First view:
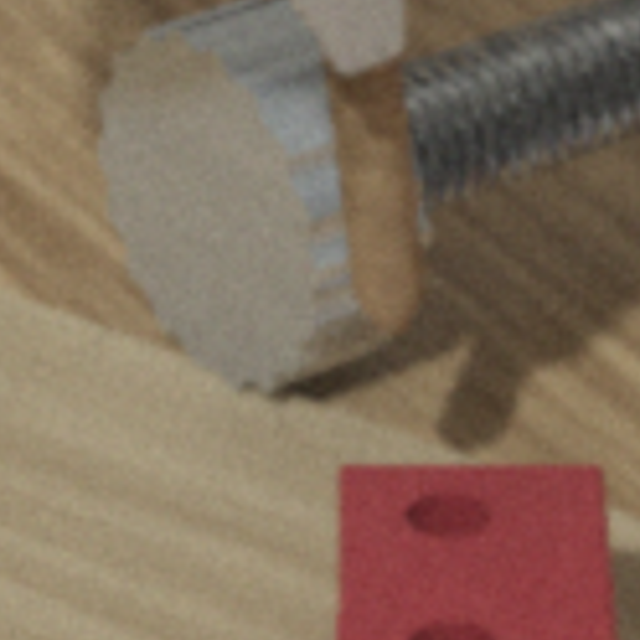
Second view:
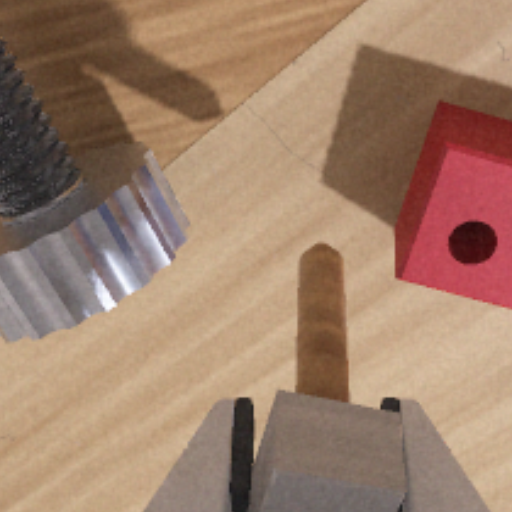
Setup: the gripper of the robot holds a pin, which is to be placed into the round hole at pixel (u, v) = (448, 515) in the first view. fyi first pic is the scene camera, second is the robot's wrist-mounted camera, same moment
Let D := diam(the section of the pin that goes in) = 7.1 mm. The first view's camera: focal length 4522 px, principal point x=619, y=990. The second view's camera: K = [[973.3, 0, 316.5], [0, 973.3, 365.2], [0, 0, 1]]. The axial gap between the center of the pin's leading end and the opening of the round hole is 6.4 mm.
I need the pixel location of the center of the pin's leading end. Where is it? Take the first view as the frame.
x=394, y=326
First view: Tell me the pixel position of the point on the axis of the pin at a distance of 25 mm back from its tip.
x=366, y=100
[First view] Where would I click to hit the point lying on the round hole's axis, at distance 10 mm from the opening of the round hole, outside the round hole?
x=448, y=421
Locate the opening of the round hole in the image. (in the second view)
x=472, y=243
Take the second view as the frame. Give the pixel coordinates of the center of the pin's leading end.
x=321, y=249
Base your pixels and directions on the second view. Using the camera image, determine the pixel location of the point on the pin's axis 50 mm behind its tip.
x=322, y=486
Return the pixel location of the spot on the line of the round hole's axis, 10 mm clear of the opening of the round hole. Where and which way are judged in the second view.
x=477, y=272
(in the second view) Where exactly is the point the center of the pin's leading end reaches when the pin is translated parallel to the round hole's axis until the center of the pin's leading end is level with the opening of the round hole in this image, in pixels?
x=323, y=231
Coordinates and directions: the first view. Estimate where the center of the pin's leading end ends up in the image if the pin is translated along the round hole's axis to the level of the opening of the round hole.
x=394, y=385
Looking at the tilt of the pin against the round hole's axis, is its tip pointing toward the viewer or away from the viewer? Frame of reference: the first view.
away
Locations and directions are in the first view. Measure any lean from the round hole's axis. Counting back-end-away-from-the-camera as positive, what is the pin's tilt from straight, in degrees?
-5 degrees
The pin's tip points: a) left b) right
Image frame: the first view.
b
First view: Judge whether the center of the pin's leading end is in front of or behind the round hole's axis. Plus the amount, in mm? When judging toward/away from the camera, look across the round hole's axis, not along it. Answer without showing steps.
behind, 23.8 mm
